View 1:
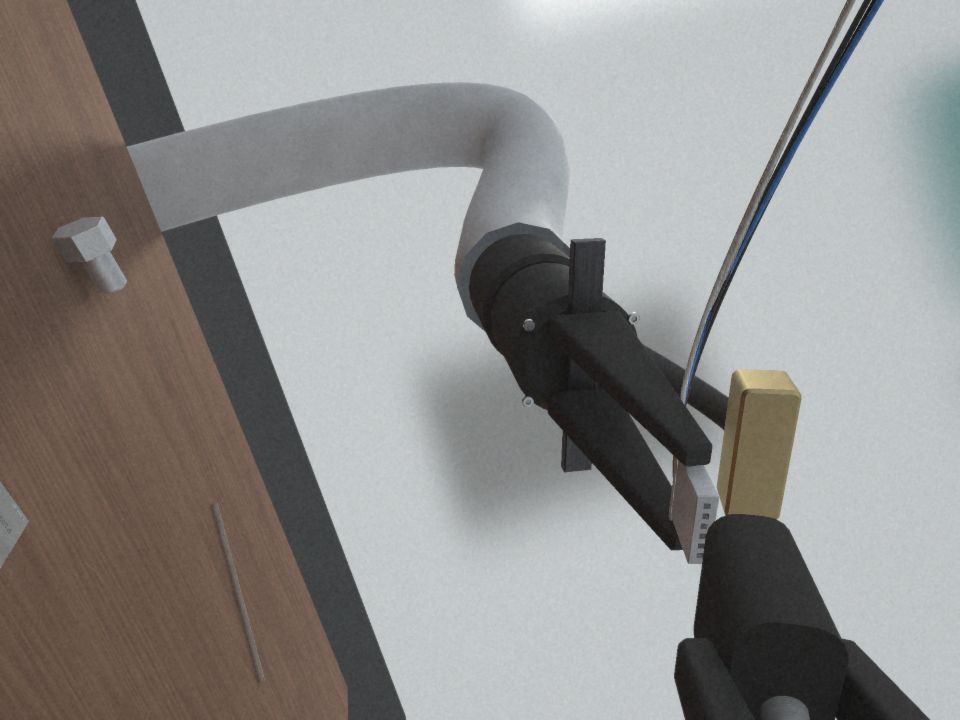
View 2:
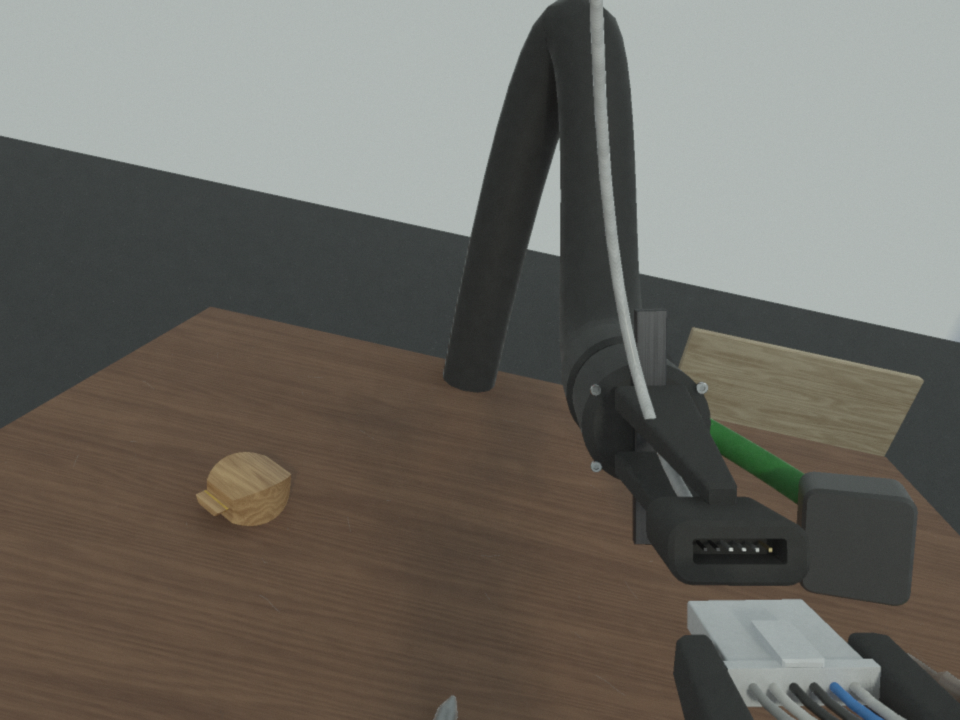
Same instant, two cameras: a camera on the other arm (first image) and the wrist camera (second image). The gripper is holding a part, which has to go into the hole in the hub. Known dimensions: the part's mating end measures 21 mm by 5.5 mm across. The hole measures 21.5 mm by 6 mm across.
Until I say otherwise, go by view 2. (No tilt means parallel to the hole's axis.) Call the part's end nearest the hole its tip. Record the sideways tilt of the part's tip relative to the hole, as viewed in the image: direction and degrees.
Left, 4°
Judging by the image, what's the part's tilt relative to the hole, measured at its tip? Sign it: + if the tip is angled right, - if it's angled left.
-4°
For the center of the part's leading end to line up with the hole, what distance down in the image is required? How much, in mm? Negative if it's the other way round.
-2.1
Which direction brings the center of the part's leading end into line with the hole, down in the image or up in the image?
Up
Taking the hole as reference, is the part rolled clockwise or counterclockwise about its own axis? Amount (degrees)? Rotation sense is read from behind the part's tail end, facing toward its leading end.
0°
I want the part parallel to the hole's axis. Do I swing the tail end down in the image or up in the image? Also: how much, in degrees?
7° up
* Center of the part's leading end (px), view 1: x=703, y=531
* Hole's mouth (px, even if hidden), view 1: x=743, y=585
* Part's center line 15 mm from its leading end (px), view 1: x=688, y=496
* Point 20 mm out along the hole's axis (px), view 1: x=725, y=526
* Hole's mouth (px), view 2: x=739, y=551
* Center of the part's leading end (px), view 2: x=744, y=613
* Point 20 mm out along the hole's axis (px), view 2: x=773, y=580
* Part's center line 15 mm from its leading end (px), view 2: x=783, y=662
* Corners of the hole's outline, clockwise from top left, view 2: x=692, y=538, x=786, y=538, x=787, y=564, x=693, y=564
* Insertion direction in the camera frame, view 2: [0.08, 0.02, 1.00]
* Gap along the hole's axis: 33.0 mm
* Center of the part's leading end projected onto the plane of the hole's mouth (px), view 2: x=696, y=559
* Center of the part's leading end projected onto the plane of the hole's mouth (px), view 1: x=727, y=625
